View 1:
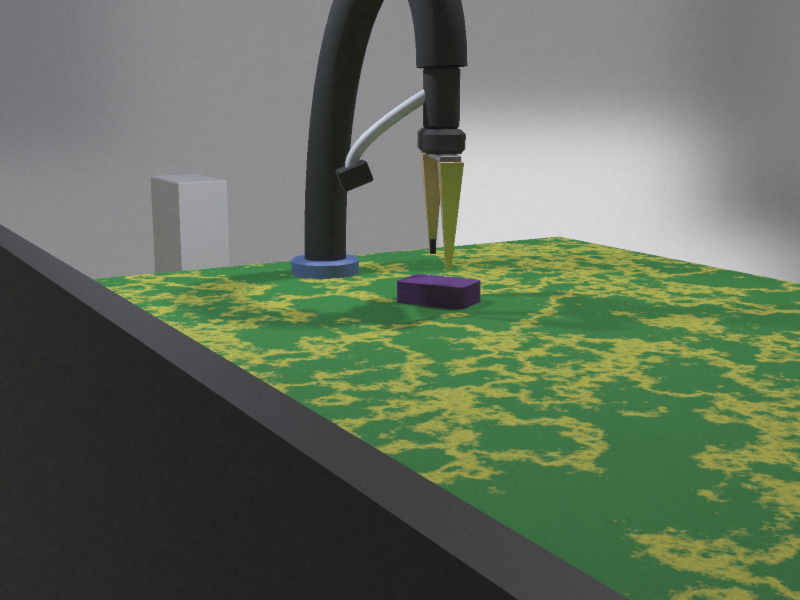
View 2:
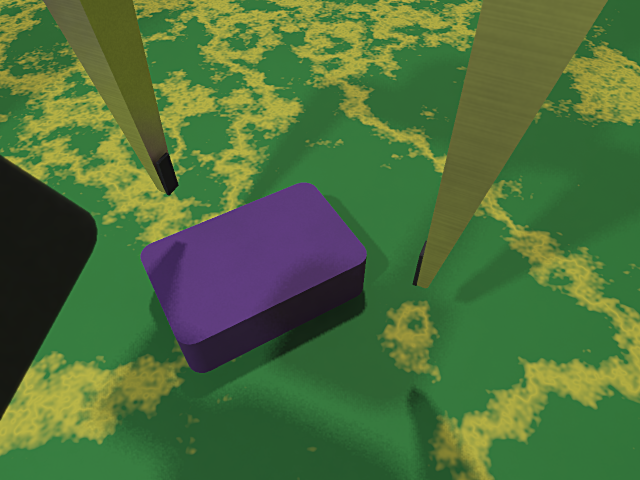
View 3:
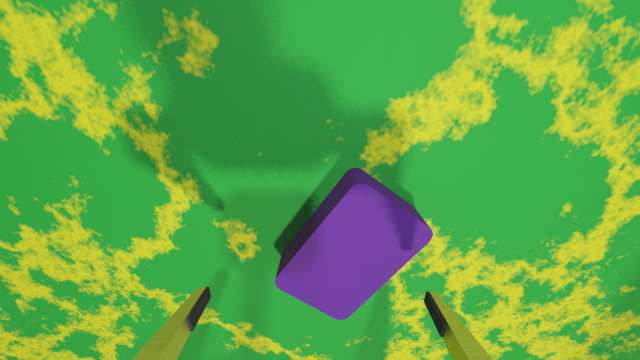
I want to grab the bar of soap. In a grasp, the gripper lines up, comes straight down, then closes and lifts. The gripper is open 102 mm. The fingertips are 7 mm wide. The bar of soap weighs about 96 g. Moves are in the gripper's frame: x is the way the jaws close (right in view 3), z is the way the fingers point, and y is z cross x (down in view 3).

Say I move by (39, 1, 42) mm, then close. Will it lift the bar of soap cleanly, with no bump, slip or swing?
No

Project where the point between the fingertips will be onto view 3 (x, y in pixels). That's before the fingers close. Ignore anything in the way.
(379, 243)

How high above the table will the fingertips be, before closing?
9 mm
